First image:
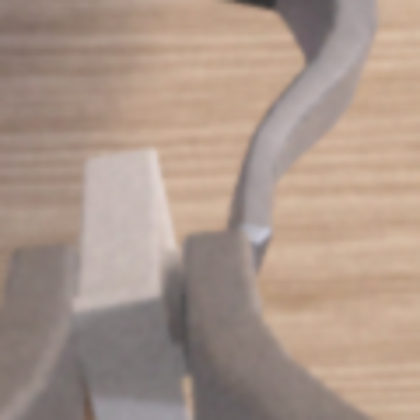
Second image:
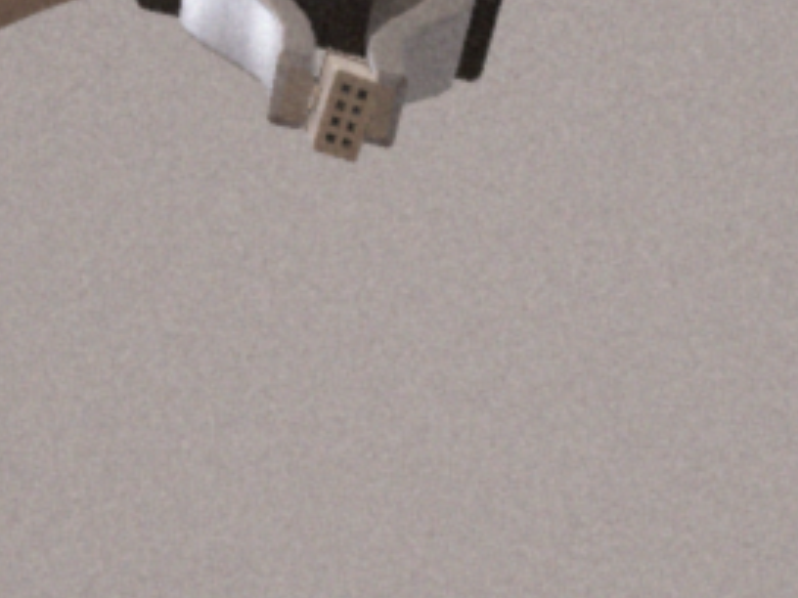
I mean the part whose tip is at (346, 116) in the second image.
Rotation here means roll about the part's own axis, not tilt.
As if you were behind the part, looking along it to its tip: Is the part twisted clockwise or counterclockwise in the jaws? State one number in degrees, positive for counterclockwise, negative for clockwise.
7
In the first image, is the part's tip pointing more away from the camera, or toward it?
away
